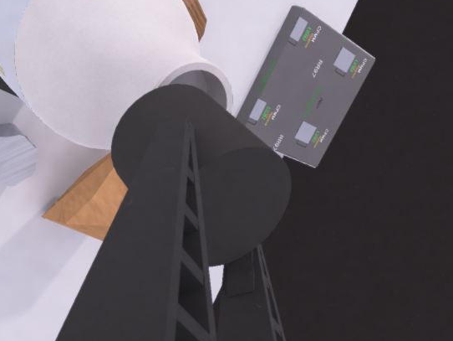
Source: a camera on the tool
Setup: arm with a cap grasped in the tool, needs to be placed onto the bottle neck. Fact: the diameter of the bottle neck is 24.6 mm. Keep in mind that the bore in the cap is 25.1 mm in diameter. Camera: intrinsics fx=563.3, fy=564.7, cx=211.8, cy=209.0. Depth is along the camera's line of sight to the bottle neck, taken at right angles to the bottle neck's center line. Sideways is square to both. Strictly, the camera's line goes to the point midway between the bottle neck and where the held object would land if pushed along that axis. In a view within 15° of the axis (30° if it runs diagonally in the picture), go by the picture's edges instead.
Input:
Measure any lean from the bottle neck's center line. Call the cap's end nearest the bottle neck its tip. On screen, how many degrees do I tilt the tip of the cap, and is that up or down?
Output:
6°, down
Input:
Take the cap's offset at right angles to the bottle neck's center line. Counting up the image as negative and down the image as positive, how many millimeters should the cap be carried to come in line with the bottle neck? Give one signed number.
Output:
-8.8 mm
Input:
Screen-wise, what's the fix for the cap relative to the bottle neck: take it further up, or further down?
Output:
Take it further up on the screen.
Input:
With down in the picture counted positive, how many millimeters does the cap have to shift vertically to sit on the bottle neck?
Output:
-8.8 mm
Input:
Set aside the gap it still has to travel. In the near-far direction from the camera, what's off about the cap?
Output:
It's too near the camera.
